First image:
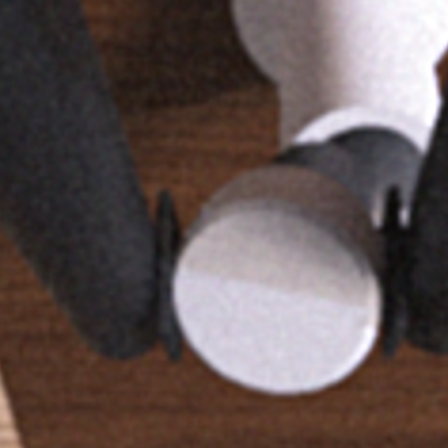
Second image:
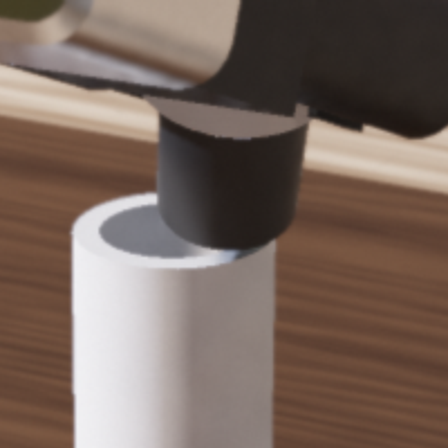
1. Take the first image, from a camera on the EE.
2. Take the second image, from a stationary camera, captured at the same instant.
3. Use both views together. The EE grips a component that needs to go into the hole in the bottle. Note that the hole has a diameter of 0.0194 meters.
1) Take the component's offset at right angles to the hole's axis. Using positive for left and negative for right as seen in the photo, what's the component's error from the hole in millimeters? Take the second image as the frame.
-6.6 mm
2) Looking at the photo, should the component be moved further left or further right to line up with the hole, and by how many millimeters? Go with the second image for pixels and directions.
Further left, 6.6 mm
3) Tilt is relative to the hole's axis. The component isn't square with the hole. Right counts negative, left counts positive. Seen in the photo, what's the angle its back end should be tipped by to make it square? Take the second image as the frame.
2.8°
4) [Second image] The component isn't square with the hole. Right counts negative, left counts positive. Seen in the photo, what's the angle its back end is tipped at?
-2.8°
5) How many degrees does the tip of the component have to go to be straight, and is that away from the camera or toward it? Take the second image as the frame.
22.3°, toward the camera
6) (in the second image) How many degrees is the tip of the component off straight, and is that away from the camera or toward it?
22.3°, away from the camera
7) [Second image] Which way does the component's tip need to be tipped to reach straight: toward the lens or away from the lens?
Toward the lens, by 22.3°.
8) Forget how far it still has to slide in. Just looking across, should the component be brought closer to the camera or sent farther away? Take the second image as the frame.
farther away
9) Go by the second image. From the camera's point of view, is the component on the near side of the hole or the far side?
The near side.
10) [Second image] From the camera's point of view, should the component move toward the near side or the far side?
Toward the far side.
